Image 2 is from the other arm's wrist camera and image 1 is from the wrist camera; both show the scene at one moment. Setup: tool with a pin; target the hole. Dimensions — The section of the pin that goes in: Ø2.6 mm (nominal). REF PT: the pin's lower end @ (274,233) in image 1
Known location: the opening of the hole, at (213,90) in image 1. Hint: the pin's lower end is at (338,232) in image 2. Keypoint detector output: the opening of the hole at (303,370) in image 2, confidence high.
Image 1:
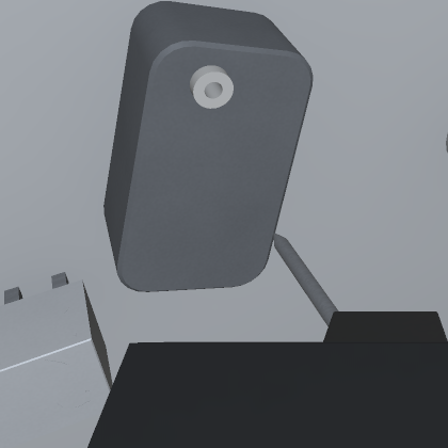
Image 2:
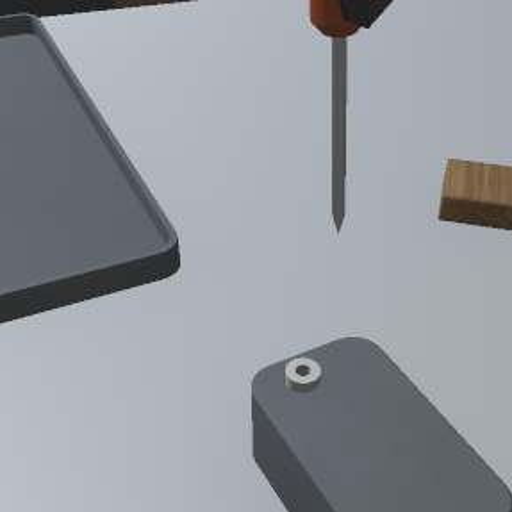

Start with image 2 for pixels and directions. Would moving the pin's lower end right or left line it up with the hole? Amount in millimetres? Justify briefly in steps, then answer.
Tip at (338,232), hole at (303,370)
Gap along the axis ≈ 45.1 mm
Pushed straight in, it lands at (323,387)
Its miss has a component of 21.7 px right
Scale that way ≈ 3.98 px/mm
Offset = 21.7 / 3.98 = 5.5 mm
=> left, 5.5 mm
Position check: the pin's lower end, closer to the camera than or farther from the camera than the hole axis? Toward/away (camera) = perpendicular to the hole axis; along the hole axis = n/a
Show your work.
Image 2: tip at (338,232), hole at (303,370)
Image 1: tip at (274,233), hole at (213,90)
Let g be the gap along the axis, d the offset away from image 2's camera, and s the offset to the right in image 2
s ≈ 5.5 mm
In image 2 it looks 27.6 mm out along the axis: 0.7 g + 0.71 d - 0.02 s = 27.6
In image 1 it looks -3.4 mm across the axis (right is positive): 0.95 d + 0.33 s = -3.4
Solving: g = 45.2 mm, d = -5.5 mm
=> closer
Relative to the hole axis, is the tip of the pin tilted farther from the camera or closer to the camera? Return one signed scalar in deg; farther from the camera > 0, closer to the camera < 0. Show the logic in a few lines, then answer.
If it were straight, the pin would be seen about 56° from end-on
It's seen about 61° from end-on
Its back end leans 61 - 56 = 5° farther from the camera, so its tip points closer to the camera
=> -5
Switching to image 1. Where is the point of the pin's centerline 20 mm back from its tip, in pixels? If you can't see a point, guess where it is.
(314,292)
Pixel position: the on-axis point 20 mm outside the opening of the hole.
(237,131)
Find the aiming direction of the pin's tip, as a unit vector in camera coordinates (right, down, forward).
[-0.44, -0.32, 0.84]
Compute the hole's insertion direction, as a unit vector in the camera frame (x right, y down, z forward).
[-0.42, -0.44, 0.79]
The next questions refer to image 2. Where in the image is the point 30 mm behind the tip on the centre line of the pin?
(339,68)
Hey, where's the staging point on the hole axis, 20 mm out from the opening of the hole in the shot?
(306,309)
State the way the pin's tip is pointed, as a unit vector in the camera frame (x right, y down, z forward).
[0.05, 0.71, 0.70]
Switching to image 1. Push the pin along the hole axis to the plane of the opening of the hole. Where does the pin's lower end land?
(213,121)
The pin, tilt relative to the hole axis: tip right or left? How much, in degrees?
left, 4 degrees
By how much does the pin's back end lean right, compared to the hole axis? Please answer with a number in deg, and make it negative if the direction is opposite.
+4
